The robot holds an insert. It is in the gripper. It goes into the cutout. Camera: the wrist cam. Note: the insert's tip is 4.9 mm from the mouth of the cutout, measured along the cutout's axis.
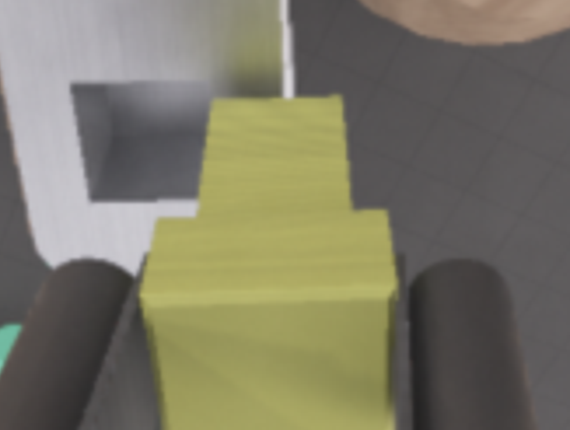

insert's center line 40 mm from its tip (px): (276, 331)
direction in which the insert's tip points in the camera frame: [-0.05, -0.56, 0.83]
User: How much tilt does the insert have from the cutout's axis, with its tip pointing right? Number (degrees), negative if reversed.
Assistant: -1
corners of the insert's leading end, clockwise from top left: (212, 100), (341, 96), (342, 203), (222, 207)
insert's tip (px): (280, 153)
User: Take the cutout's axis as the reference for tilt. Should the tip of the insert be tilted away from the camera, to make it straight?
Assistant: Yes
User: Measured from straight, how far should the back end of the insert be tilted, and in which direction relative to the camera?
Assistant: 3°, toward the camera
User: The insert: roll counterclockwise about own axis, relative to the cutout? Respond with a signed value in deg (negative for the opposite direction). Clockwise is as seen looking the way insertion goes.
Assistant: 0
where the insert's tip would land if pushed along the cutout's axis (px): (280, 139)
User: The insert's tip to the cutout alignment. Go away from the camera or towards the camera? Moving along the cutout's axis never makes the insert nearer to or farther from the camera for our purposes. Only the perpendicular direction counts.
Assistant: away
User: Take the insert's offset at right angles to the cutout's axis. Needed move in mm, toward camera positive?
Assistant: -4.6 mm
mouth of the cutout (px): (147, 143)
